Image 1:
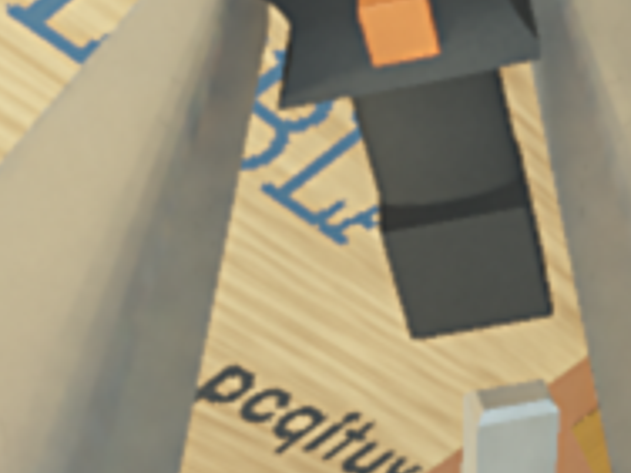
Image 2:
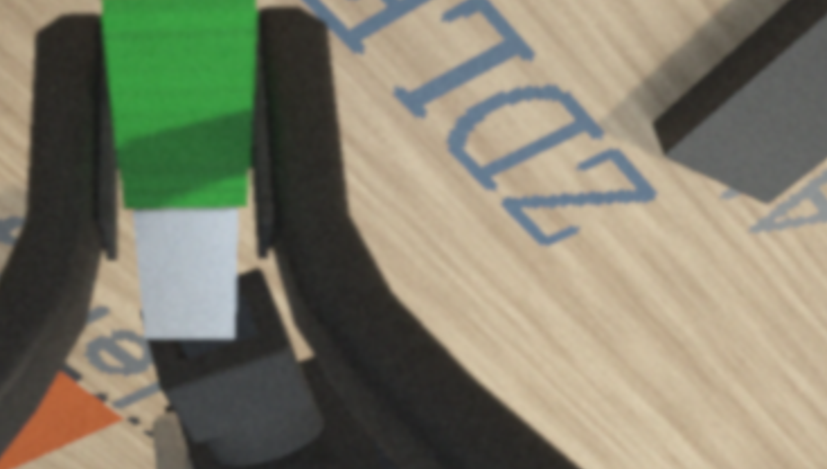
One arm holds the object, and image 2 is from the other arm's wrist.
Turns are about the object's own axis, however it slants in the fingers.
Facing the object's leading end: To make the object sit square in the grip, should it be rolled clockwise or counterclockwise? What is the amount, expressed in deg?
0 degrees
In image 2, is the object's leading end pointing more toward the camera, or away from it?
Toward
